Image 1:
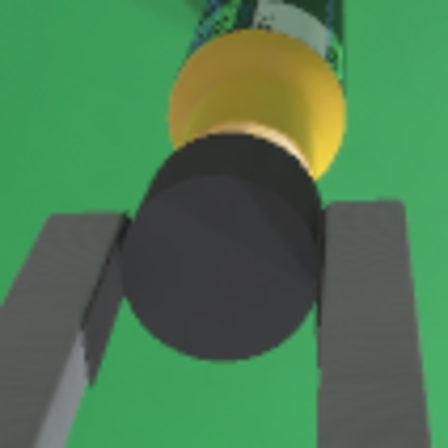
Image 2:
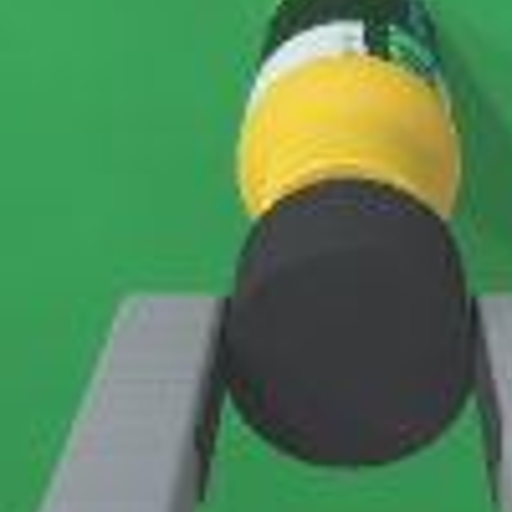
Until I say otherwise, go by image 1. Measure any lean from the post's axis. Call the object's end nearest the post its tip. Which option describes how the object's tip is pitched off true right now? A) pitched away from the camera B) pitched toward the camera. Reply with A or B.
A
